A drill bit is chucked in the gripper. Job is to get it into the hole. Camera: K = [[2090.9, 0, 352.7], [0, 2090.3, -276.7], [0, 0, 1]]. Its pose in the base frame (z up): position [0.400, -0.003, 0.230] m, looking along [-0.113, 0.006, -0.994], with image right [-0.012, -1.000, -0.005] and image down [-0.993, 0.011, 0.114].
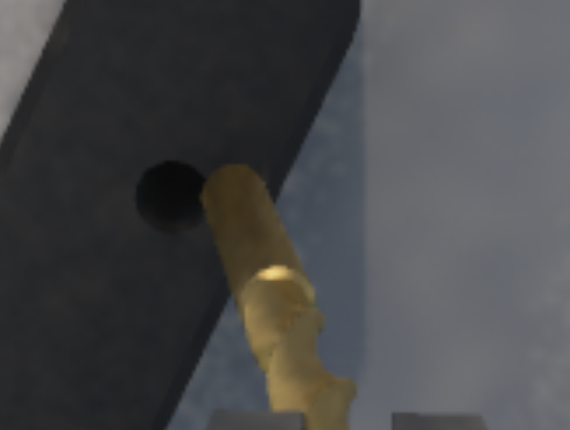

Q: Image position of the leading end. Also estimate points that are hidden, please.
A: (233, 194)
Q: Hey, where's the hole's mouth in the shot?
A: (173, 197)
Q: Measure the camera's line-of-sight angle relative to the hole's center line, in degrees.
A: 20
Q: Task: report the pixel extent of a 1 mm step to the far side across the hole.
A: 9.5
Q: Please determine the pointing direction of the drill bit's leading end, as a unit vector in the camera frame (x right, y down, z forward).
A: [-0.15, -0.02, 0.99]
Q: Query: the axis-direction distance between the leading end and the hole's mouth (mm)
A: 2
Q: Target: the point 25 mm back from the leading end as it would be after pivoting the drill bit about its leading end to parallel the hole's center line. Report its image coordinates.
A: (215, 289)
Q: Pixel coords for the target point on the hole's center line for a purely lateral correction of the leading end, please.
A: (170, 205)
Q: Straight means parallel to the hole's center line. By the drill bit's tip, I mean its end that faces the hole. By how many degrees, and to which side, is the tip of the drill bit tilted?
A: 8° to the left
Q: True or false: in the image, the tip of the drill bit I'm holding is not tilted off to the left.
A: False
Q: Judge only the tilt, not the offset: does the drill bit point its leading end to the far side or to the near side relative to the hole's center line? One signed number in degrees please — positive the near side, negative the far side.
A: -7
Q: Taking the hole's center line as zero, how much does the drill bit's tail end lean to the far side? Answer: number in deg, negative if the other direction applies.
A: -7
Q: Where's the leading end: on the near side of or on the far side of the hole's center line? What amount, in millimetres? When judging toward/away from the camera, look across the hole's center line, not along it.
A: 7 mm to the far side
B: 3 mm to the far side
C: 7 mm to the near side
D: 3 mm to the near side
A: D
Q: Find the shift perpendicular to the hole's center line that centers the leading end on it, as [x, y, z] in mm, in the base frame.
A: [-1.1, 6.3, 0.0]
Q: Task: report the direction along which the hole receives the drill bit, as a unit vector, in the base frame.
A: [0.00, 0.00, -1.00]
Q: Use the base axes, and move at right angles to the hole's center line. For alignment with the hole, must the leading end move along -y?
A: No
